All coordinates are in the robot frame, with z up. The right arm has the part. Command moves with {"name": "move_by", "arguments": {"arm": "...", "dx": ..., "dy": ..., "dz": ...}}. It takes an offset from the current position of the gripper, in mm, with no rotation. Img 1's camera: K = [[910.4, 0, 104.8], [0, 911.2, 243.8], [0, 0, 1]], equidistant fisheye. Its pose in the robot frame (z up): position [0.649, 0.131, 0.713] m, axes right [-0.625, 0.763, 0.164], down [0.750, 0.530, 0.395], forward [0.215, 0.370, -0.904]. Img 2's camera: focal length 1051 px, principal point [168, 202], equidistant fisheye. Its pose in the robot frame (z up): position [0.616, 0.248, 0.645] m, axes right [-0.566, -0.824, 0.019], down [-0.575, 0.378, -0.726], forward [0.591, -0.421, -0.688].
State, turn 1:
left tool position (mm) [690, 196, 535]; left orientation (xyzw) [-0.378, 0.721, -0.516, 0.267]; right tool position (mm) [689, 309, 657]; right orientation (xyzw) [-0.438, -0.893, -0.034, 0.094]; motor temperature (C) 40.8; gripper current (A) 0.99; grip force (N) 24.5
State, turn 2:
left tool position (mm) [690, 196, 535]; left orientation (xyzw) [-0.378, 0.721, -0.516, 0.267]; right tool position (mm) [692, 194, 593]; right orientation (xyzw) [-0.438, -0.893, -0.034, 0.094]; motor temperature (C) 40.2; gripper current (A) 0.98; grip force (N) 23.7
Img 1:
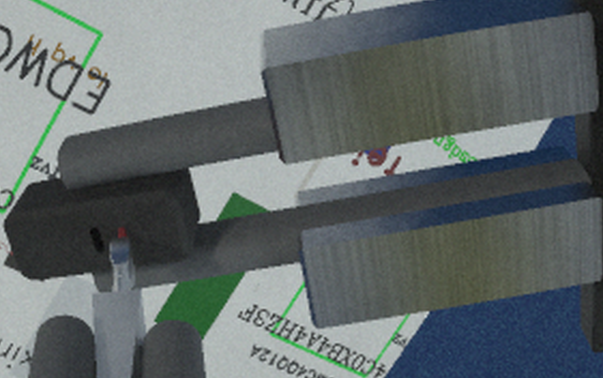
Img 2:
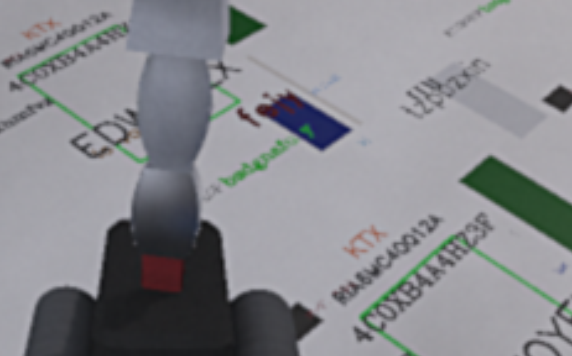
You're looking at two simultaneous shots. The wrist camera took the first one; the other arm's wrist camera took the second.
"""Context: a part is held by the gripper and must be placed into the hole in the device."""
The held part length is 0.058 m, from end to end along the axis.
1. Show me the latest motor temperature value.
40.2 C
